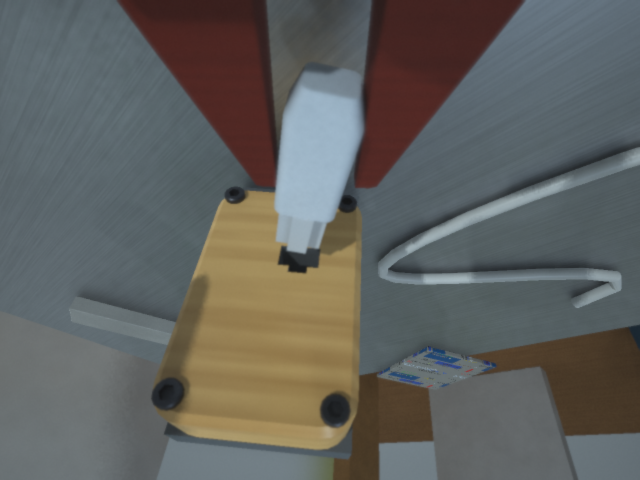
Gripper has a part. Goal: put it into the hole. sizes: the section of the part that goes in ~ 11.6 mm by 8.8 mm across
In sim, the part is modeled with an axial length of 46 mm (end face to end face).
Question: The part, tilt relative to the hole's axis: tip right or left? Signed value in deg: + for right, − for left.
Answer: -8

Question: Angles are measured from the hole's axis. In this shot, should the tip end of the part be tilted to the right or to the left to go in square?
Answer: It should be tilted to the right.

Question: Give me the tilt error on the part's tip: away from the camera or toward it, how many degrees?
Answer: Away from the camera, 5°

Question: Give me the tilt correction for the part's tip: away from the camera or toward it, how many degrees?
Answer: Toward the camera, 5°

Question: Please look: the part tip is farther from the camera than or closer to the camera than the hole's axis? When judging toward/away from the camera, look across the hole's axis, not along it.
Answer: closer

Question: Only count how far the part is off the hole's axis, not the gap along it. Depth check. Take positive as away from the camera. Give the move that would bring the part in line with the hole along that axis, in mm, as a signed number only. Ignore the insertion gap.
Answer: +1.3

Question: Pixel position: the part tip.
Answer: (298, 235)

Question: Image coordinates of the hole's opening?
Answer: (299, 256)

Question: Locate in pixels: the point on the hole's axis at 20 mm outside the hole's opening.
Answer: (297, 211)

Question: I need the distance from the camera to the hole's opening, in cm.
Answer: 10.6 cm

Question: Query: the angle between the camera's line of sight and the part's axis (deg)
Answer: 34°

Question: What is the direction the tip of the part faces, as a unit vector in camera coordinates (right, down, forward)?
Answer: [-0.17, 0.54, 0.82]

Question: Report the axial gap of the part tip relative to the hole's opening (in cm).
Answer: 1.18 cm

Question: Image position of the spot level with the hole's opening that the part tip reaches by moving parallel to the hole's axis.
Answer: (299, 260)

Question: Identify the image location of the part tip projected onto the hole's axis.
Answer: (298, 231)

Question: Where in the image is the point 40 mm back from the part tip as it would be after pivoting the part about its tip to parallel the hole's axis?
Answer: (292, 98)
